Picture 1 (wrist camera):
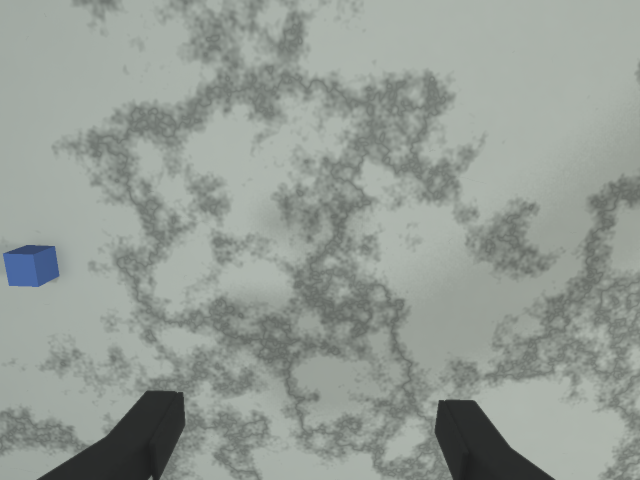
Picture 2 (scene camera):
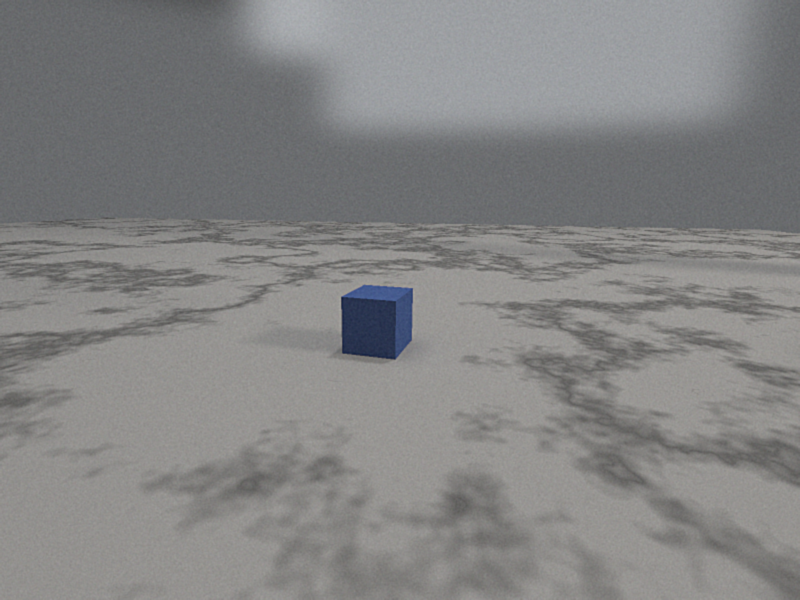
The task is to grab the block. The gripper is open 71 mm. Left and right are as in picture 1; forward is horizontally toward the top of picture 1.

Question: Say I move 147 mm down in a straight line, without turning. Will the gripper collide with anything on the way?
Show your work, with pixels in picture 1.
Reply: Path of the gripper's tip: (310, 411) to (316, 255)
Height above the table: 184 mm to 37 mm
Nothing is in the way.
Answer: No.
